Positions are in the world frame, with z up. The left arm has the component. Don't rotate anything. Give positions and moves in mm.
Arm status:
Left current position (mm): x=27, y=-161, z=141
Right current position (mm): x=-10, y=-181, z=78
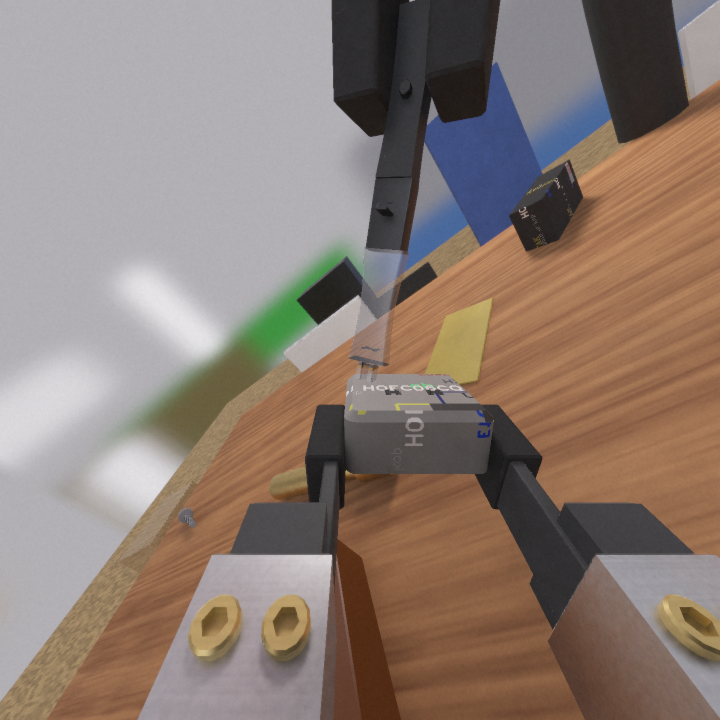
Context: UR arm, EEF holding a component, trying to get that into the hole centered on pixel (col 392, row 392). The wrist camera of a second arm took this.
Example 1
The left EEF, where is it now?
x=27, y=-161, z=141
